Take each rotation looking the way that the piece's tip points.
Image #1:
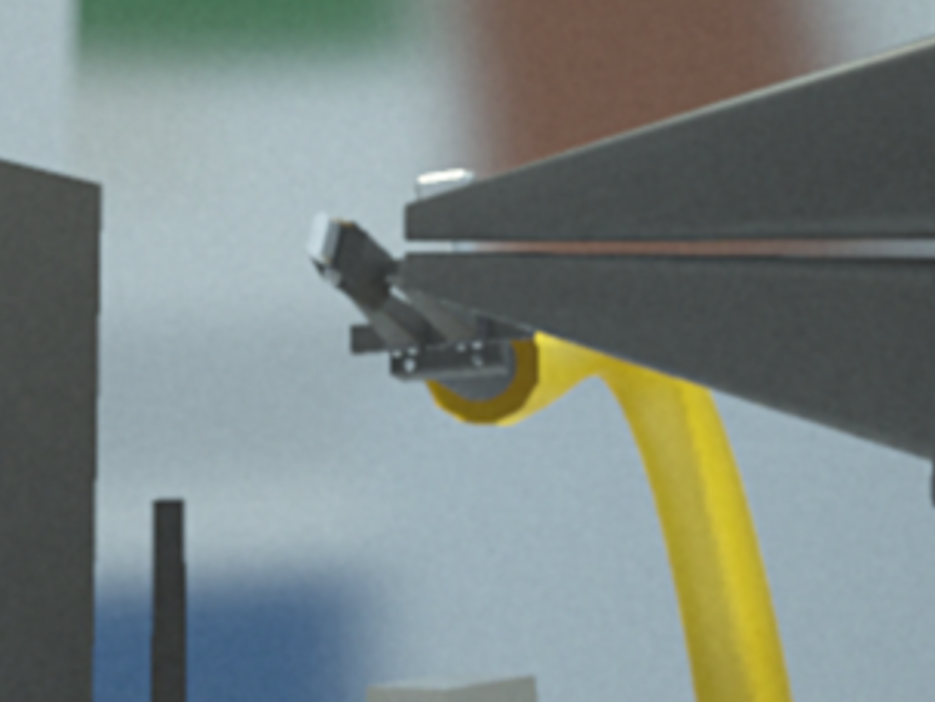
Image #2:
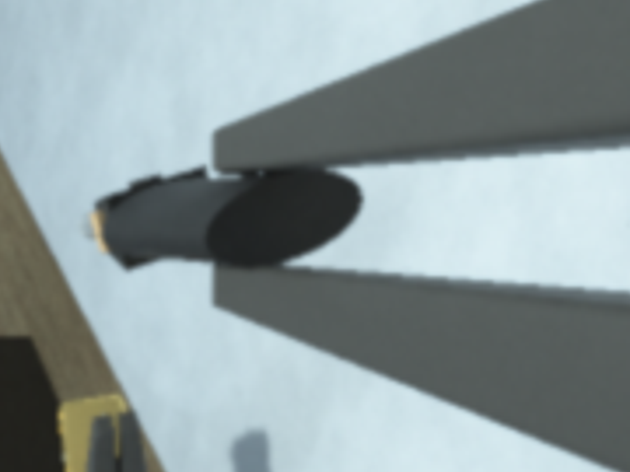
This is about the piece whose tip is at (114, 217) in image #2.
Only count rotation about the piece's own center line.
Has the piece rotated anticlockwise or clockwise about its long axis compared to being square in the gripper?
Anticlockwise
